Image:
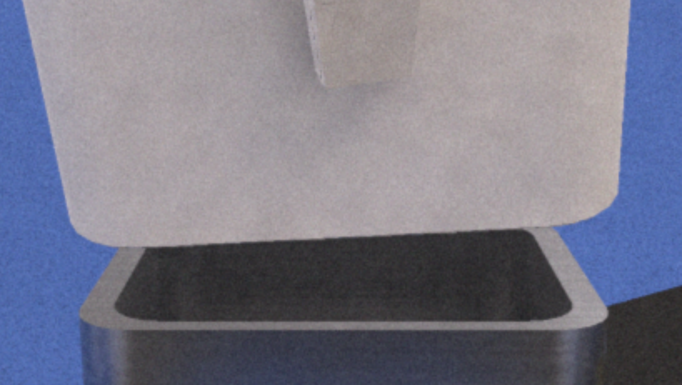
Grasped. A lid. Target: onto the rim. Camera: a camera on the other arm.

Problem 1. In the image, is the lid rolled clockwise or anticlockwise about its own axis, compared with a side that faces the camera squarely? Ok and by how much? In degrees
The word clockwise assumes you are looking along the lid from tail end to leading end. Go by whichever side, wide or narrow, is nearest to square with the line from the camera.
2 deg clockwise
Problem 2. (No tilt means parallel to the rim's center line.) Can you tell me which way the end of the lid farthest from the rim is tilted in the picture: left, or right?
Left
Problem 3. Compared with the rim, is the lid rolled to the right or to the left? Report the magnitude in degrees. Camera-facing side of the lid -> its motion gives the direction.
1 deg left
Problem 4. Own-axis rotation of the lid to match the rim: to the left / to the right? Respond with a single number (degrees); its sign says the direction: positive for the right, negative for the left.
1
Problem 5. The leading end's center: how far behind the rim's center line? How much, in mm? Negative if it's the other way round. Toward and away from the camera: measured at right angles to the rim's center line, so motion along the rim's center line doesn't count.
8.2
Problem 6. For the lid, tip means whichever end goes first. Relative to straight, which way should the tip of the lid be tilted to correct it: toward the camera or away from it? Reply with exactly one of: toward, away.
toward
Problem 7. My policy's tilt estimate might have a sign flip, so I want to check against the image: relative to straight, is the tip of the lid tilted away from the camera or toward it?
The tip is tilted away from the camera.
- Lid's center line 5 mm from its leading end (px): (340, 98)
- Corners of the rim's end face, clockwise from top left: (138, 218), (548, 218), (621, 330), (65, 330)
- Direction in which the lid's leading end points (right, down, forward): [0.06, 0.85, 0.53]
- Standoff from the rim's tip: 13.6 mm
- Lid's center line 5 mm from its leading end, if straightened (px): (343, 94)
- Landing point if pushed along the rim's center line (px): (343, 246)
